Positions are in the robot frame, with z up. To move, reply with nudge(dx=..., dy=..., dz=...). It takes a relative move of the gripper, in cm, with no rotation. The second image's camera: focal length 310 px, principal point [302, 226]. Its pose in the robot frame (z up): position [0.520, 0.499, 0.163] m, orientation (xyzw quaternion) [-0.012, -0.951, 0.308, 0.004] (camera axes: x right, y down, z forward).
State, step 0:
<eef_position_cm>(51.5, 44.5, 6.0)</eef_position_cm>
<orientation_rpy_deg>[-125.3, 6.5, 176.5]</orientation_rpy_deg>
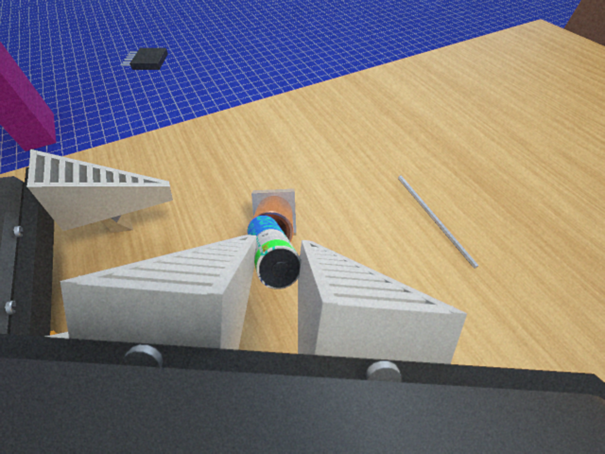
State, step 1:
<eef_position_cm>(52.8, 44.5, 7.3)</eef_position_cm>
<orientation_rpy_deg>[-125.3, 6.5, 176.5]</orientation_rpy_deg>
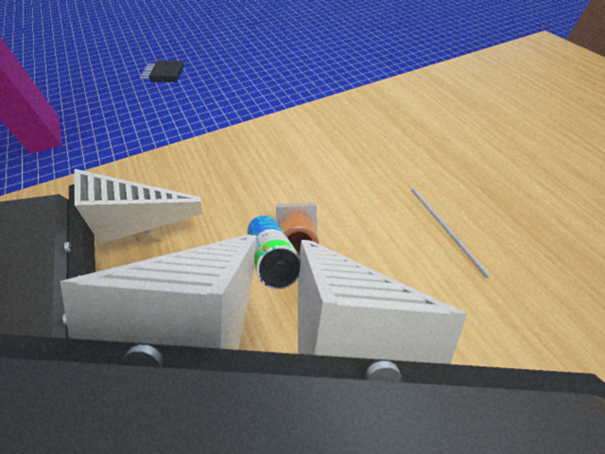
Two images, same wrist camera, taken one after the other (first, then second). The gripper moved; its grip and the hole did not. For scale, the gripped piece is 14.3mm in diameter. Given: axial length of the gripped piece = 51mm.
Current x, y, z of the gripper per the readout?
(52.8, 44.5, 7.3)
